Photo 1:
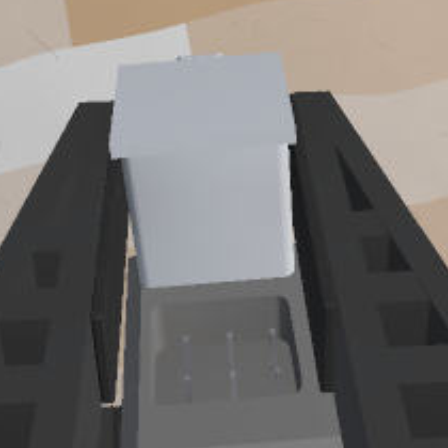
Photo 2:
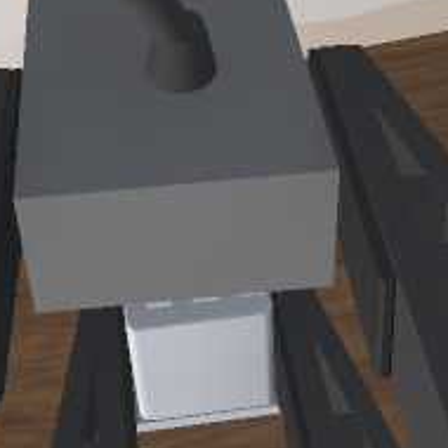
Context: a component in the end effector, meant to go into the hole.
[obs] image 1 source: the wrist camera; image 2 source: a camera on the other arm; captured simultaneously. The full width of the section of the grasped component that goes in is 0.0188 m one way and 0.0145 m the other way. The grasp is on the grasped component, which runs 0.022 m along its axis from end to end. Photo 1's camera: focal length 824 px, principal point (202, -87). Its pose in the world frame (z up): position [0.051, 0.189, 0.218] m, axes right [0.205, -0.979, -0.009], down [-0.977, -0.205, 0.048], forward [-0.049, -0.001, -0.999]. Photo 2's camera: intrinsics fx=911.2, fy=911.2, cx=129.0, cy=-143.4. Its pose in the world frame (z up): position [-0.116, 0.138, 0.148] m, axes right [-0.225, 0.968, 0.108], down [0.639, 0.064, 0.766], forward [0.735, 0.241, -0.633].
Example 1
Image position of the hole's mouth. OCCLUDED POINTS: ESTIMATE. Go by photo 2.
(188, 191)
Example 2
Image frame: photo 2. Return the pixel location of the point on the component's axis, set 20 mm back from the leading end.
(201, 359)
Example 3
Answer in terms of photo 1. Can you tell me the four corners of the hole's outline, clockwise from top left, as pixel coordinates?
(150, 305), (287, 294), (304, 393), (149, 406)
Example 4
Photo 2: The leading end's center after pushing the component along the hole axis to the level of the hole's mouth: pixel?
(186, 179)
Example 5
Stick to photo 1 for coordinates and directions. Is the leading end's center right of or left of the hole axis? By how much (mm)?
0.0 mm
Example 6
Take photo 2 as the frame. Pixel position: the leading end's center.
(192, 270)
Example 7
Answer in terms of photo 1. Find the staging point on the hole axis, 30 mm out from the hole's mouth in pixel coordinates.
(211, 170)
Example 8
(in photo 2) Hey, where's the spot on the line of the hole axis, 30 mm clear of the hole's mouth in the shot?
(197, 340)
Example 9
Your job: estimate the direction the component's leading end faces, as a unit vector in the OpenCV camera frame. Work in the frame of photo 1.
[0.08, 0.91, 0.40]
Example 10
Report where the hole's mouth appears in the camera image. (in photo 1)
(222, 346)
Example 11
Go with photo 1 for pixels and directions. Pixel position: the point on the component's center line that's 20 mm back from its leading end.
(202, 110)
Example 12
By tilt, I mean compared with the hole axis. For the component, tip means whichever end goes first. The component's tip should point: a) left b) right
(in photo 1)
a
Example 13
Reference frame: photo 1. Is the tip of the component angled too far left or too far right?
Too far right
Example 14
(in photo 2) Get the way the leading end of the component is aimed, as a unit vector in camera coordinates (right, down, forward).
[-0.10, -0.86, -0.49]
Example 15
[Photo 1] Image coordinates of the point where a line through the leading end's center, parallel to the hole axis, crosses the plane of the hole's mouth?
(221, 334)
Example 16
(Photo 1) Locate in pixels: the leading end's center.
(215, 238)
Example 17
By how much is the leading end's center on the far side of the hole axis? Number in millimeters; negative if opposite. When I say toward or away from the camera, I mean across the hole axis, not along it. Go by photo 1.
1.9
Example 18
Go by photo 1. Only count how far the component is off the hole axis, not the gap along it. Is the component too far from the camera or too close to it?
Too far from the camera, by 1.9 mm.
